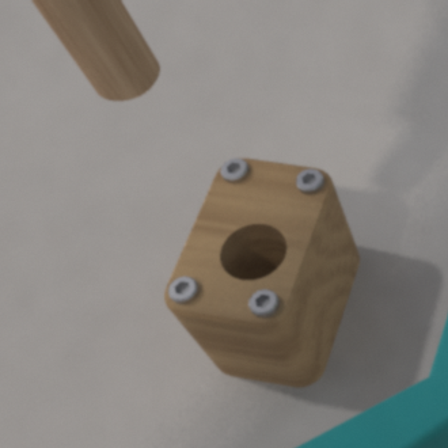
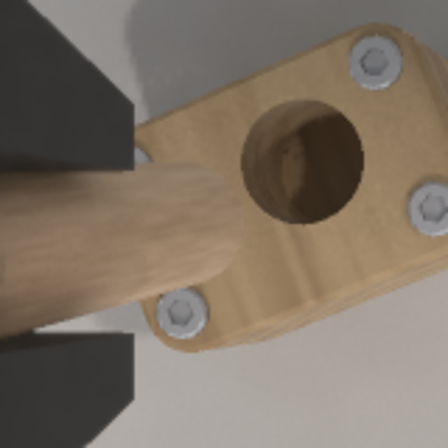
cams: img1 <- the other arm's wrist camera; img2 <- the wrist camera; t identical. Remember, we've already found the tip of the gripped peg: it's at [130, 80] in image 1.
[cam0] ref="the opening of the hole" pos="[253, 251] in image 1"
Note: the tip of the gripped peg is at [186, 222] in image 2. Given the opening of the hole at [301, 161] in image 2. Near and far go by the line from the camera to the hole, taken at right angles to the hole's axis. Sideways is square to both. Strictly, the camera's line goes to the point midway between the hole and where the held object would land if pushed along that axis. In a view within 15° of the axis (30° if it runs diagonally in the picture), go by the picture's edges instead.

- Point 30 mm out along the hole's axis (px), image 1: [208, 172]
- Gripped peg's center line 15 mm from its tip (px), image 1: [87, 14]
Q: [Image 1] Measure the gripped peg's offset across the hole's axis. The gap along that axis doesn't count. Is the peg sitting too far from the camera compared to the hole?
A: Yes
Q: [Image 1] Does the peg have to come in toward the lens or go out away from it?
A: in
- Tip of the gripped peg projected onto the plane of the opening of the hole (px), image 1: [225, 236]
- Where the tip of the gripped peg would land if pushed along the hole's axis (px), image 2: [305, 230]
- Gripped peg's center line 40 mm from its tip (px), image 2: [42, 246]
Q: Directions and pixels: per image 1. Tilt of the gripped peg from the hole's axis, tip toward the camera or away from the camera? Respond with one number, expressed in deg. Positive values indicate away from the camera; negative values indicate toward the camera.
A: -3
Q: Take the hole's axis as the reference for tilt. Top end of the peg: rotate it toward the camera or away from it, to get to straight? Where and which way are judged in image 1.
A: Toward
